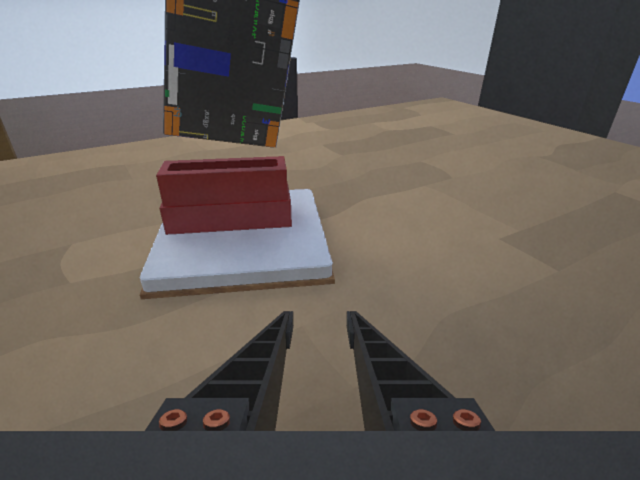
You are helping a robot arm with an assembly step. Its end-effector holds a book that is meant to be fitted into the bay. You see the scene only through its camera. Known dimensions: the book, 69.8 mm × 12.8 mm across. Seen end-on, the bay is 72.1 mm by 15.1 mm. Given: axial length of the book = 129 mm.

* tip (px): [221, 138]
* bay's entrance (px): [223, 164]
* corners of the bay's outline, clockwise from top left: [170, 163], [277, 158], [278, 166], [166, 171]
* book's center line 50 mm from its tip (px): [229, 54]
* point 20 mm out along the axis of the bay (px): [220, 135]
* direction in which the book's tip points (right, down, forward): [-0.21, 0.85, 0.48]
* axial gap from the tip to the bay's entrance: 18.6 mm
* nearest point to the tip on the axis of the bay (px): [220, 137]
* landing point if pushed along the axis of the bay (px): [225, 166]
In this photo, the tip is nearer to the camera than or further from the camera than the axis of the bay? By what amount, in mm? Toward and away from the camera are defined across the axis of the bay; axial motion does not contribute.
nearer, 2.8 mm
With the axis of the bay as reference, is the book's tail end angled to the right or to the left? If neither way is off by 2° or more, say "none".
right
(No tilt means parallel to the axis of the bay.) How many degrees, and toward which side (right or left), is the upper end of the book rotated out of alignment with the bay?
12° to the right
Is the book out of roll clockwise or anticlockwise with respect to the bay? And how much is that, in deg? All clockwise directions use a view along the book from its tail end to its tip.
anticlockwise, 8°
